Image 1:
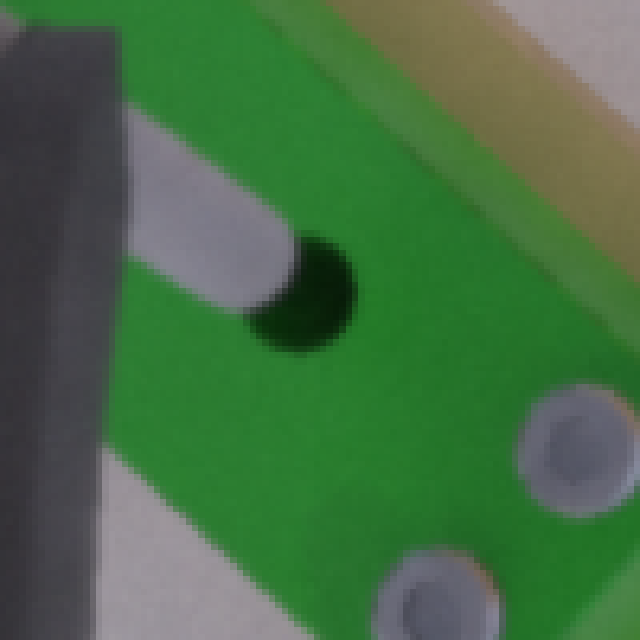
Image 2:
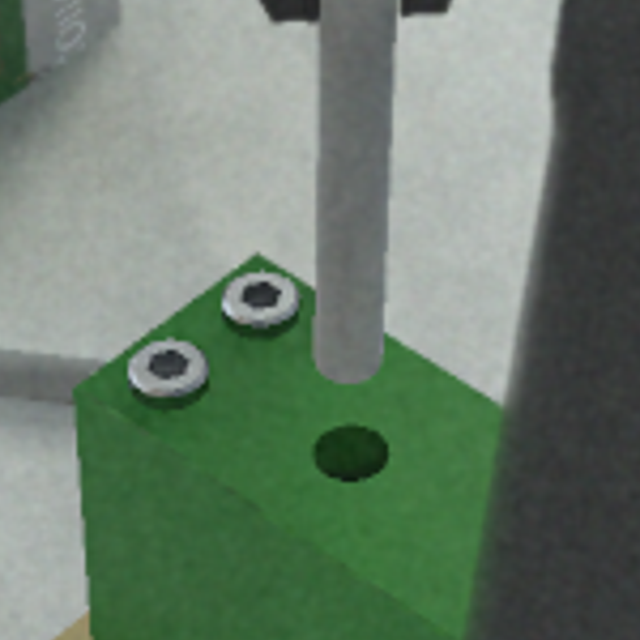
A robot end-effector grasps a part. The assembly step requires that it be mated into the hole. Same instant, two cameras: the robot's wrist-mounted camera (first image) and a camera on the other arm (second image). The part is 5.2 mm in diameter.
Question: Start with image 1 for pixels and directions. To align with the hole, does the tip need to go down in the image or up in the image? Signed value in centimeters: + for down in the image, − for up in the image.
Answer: +0.12
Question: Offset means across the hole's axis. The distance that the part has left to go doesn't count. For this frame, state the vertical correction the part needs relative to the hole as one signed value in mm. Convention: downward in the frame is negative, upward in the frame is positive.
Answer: -1.2 mm
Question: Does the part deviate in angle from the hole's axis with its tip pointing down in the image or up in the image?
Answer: Down
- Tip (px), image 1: (239,254)
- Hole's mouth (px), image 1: (298,293)
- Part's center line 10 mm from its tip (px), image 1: (177,213)
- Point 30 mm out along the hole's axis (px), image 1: (118,254)
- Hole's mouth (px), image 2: (351,453)
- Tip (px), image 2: (348,356)
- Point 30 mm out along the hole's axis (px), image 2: (354,172)
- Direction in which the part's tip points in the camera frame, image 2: [-0.10, 0.68, 0.72]
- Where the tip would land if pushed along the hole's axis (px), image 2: (347,463)
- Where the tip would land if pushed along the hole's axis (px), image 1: (304,270)
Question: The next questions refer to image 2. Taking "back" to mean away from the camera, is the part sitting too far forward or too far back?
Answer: too far forward
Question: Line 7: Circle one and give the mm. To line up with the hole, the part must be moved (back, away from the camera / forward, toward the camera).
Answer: Back, away from the camera, 1.2 mm
